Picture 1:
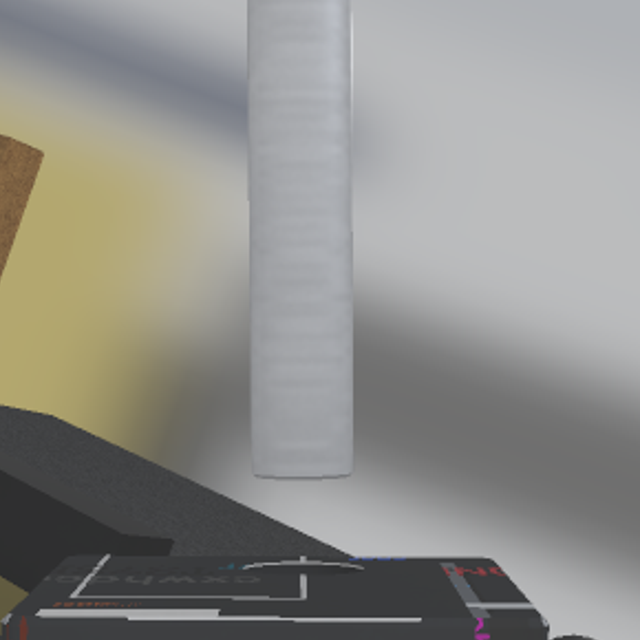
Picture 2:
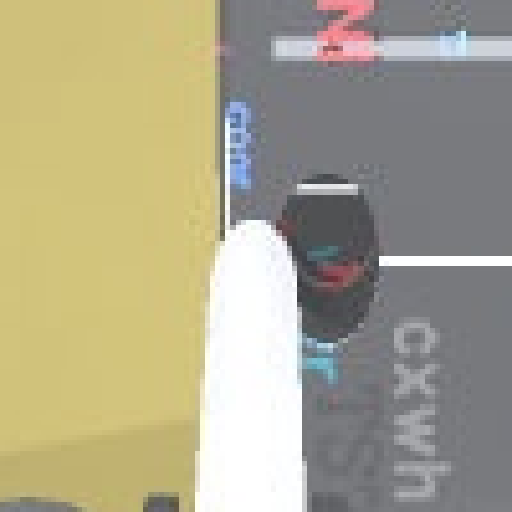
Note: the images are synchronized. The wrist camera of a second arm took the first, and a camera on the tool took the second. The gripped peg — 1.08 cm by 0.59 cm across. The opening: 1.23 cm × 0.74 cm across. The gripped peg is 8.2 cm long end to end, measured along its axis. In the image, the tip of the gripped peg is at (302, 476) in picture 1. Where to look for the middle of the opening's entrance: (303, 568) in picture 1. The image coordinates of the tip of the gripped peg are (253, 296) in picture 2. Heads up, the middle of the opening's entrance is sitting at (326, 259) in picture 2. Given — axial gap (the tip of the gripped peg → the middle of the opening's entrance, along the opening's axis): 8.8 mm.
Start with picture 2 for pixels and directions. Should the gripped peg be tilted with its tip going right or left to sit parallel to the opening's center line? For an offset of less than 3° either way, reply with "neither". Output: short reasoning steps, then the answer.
Tip at (253, 296)
30 mm back along its center line: (250, 449)
If it were straight, that would be at (230, 442)
The difference has a component of 21.4 px right
At about 17.73 px/mm, that's 21.4 / 17.73 = 1.2 mm
Its tail end leans asin(1.2 / 30) = 2° that way, so its tip points left
=> neither
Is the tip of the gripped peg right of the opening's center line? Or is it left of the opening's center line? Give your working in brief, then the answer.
Tip at (253, 296), opening at (326, 259)
Gap along the axis ≈ 8.8 mm
Pushed straight in, it lands at (259, 261)
Its miss has a component of 67.0 px left
Scale that way ≈ 14.42 px/mm
Offset = 67.0 / 14.42 = 4.6 mm
=> Left
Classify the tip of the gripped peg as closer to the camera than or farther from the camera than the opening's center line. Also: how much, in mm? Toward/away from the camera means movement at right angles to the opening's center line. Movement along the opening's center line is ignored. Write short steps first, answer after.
Picture 2: tip at (253, 296), opening at (326, 259)
Picture 1: tip at (302, 476), opening at (303, 568)
Let g be the gap along the axis, d the offset away from picture 2's camera, and s the offset to the right in picture 2
s ≈ -4.6 mm
In picture 2 it looks 2.8 mm out along the axis: 0.26 g + 0.96 d + 0.04 s = 2.8
In picture 1 it looks 9.5 mm out along the axis: 0.98 g + 0.02 d - 0.18 s = 9.5
Solving: g = 8.8 mm, d = 0.7 mm
=> 0.7 mm farther
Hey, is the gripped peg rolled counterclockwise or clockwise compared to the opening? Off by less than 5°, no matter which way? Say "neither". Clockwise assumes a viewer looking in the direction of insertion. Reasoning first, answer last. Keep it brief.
Across its tip, its midline runs from (215, 296) to (291, 296)
Matched to the opening, that would run from (215, 296) to (291, 296)
So it's rolled about 0°
=> neither
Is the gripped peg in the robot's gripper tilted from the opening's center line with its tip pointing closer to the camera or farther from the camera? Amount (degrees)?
1° closer
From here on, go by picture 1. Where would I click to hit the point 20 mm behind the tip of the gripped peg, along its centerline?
(301, 285)
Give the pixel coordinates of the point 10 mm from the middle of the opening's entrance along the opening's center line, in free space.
(304, 469)
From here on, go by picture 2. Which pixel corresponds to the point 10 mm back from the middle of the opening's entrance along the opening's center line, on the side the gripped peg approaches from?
(323, 299)
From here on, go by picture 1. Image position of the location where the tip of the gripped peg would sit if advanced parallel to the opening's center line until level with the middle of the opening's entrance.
(301, 560)
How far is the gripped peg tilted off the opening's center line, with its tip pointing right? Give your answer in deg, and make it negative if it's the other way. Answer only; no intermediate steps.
1
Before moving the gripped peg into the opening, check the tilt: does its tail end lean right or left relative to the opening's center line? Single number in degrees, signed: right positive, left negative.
-1
